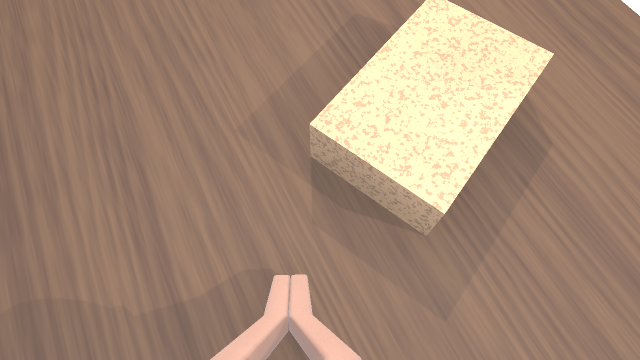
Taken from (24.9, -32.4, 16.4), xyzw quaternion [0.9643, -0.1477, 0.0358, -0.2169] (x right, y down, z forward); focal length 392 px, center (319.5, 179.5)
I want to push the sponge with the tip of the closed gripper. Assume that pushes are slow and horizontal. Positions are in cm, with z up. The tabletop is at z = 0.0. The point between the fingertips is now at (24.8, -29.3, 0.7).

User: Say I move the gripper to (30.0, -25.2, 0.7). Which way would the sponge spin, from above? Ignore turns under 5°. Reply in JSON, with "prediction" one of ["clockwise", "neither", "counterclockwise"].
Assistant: {"prediction": "neither"}

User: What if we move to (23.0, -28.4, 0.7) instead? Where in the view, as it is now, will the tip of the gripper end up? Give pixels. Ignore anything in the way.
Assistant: (241, 275)
